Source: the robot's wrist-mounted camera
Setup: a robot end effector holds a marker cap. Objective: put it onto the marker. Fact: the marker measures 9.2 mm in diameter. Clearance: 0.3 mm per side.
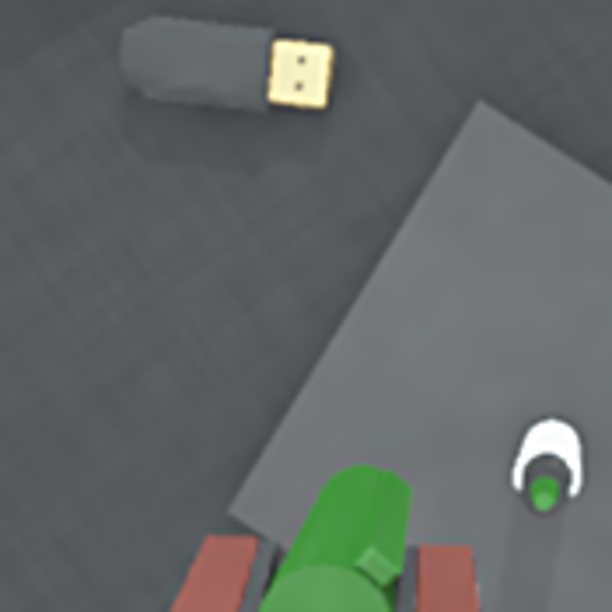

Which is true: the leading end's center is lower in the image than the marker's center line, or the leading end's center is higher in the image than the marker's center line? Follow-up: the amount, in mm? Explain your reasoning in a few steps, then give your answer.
Leading end at (362, 509), marker at (543, 501)
Gap along the axis ≈ 23.5 mm
Pushed straight on, it lands at (390, 483)
Its miss has a component of 15.2 px up in the image
Scale that way ≈ 6.46 px/mm
Offset = 15.2 / 6.46 = 2.4 mm
=> higher, 2.4 mm

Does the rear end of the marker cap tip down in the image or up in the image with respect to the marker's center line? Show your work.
Leading end at (362, 509)
30 mm back along its center line: (344, 568)
If it were straight, that would be at (312, 557)
The difference has a component of 9.9 px down in the image
At about 9.06 px/mm, that's 9.9 / 9.06 = 1.1 mm
Its rear end leans asin(1.1 / 30) = 2° that way, so its leading end points up in the image
=> down

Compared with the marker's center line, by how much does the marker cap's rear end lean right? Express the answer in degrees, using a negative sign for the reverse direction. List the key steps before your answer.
Leading end at (362, 509)
30 mm back along its center line: (344, 568)
If it were straight, that would be at (312, 557)
The difference has a component of 31.1 px right
At about 9.09 px/mm, that's 31.1 / 9.09 = 3.4 mm
Its rear end leans asin(3.4 / 30) = 7° that way, so its leading end points left
=> 7

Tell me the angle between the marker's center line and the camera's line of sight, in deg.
10°
